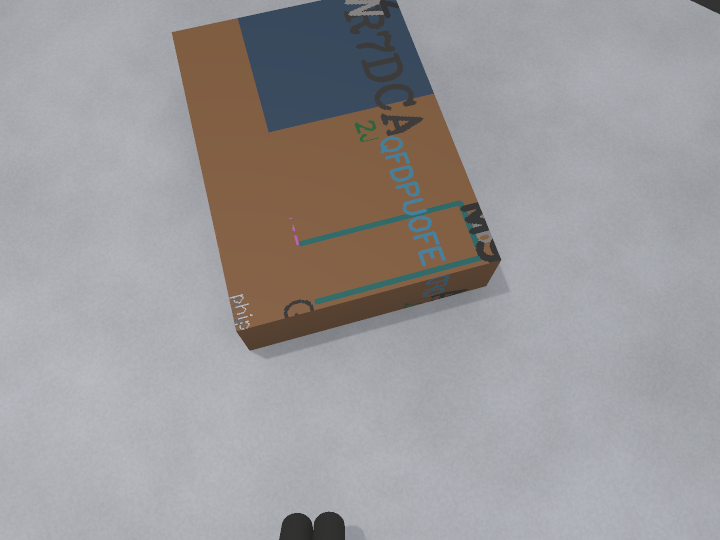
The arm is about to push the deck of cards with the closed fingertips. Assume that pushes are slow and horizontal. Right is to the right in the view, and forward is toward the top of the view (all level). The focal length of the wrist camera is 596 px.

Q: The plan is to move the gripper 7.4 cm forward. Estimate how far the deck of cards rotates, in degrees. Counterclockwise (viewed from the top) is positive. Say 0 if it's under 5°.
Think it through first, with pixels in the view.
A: The push goes from (313, 527) to (323, 227).
In the view, it goes mostly up.
The center of mass is at (324, 155). Projected to the push's height, it's at (324, 148).
The push's line passes through the center of mass.
Pushing up, through the center of mass, slides it with almost no turn.
Answer: 0
